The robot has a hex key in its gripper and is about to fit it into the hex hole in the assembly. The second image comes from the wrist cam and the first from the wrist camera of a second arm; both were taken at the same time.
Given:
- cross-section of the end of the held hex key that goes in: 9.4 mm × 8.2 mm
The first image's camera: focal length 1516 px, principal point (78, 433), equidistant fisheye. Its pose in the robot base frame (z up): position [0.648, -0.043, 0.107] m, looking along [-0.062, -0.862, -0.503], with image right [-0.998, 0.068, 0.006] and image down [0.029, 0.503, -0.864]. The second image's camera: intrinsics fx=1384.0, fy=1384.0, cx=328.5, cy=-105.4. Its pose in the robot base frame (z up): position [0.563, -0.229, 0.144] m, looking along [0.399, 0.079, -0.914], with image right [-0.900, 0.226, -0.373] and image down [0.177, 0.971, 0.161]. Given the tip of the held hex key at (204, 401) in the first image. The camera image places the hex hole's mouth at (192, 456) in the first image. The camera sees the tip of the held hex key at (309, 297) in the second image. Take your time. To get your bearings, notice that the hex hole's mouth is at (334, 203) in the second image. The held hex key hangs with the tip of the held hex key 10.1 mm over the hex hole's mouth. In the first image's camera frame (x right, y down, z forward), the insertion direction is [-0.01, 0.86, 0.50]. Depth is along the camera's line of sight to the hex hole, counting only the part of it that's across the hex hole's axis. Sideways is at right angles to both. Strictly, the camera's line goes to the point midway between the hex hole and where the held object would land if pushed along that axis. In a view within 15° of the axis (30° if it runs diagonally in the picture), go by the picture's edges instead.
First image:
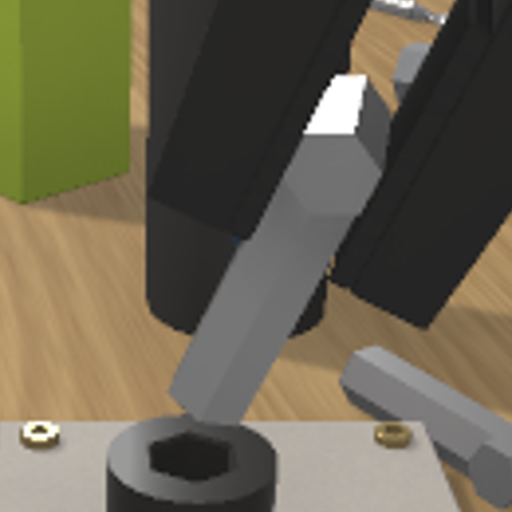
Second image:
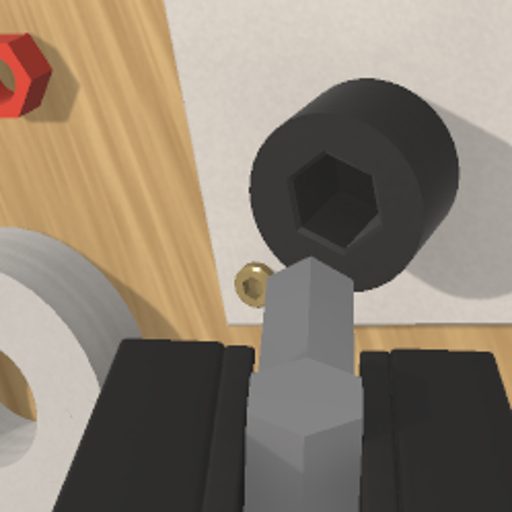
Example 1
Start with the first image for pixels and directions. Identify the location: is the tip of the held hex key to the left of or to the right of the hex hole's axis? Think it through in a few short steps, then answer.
Leading end at (204, 401), hex hole at (192, 456)
Gap along the axis ≈ 10.1 mm
Pushed straight in, it lands at (200, 483)
Its miss has a component of 9.1 px to the right
Scale that way ≈ 9.07 px/mm
Offset = 9.1 / 9.07 = 1.0 mm
=> Right
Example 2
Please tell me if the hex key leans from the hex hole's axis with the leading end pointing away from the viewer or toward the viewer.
Away
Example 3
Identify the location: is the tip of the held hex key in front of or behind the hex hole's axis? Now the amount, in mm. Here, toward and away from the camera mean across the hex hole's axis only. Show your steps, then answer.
The first image: leading end at (204, 401), hex hole at (192, 456)
The second image: leading end at (309, 297), hex hole at (334, 203)
Let g be the gap along the axis, d the offset away from the first image's camera, and s the offset to the right in the first image
s ≈ 1.0 mm
In the first image it looks 5.8 mm out along the axis: 0.86 g + 0.51 d = 5.8
In the second image it looks 7.8 mm out along the axis: 0.51 g - 0.59 d - 0.62 s = 7.8
Solving: g = 10.1 mm, d = -5.6 mm
=> 5.6 mm in front
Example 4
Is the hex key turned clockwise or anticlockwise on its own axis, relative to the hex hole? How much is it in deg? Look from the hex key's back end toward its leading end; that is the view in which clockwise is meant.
14° clockwise
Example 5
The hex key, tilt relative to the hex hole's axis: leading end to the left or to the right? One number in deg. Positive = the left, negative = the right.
21
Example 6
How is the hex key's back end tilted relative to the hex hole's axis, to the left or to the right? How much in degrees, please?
21° right
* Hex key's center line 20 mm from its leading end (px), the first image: (285, 251)
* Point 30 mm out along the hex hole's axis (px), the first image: (204, 206)
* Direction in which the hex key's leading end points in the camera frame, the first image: [-0.35, 0.73, 0.59]
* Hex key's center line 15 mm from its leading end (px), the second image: (305, 391)
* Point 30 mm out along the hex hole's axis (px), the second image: (199, 336)
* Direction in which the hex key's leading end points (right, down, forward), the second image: [0.01, -0.25, 0.97]
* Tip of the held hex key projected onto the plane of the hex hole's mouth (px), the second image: (347, 255)
